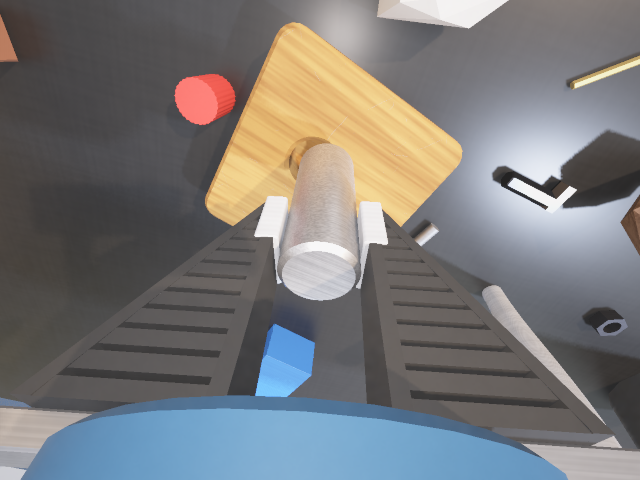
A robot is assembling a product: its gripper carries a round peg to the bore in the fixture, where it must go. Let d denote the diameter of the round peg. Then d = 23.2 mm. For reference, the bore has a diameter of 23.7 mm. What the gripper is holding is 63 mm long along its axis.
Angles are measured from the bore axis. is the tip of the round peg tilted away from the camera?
no
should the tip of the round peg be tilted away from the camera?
yes
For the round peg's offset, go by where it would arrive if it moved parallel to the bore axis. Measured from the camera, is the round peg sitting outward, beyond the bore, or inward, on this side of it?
Inward
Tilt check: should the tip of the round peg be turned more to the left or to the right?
right
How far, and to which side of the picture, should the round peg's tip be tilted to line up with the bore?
4° to the right
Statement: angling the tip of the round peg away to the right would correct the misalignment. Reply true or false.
true
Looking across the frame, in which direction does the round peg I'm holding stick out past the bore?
To the right.
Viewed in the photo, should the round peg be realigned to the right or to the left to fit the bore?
Left
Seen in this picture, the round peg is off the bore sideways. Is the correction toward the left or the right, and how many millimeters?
Toward the left, 6.0 mm
